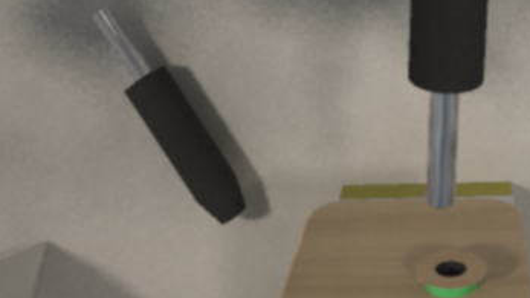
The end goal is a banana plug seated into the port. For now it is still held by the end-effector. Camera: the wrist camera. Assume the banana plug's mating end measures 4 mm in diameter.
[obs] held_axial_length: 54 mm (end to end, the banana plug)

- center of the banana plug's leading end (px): (440, 203)
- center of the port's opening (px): (450, 269)
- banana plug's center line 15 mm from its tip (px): (444, 99)
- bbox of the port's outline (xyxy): [434, 260, 466, 277]
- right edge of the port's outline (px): (467, 268)
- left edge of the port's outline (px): (434, 269)
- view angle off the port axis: 61°
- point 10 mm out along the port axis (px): (448, 197)
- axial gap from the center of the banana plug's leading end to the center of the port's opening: 8.9 mm
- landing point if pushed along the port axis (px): (441, 266)
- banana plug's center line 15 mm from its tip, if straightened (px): (436, 94)
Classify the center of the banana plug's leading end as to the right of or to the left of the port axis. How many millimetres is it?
left, 1.2 mm
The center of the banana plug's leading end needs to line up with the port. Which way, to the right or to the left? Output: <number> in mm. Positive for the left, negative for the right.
-1.2
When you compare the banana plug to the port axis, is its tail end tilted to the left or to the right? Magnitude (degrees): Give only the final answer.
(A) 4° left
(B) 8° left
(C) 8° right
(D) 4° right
D
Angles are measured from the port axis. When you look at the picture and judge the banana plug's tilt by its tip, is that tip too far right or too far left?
The tip is too far left.
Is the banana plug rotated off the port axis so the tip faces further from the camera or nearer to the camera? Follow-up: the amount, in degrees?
further, 6°
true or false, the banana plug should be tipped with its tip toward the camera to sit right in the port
true
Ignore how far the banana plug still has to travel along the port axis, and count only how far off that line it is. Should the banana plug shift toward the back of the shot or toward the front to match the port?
Toward the front
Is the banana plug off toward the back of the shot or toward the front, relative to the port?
Toward the back
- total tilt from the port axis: 7°
